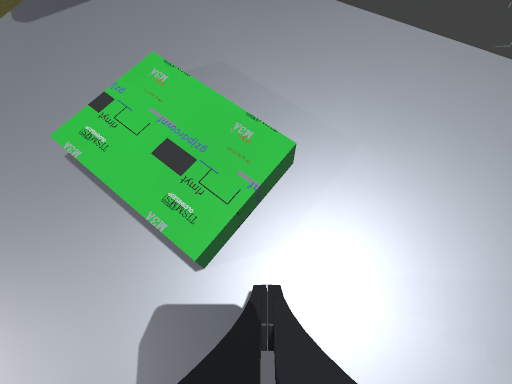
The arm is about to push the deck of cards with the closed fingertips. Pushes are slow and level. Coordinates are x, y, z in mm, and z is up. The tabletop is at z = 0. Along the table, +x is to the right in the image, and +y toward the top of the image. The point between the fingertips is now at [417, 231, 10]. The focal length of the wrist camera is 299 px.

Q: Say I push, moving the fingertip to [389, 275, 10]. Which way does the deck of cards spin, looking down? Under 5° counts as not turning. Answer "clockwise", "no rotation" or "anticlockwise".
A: no rotation

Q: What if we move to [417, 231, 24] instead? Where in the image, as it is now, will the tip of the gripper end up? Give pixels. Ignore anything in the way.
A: [267, 291]

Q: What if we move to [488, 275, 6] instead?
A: [423, 190]

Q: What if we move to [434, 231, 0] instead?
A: [306, 296]
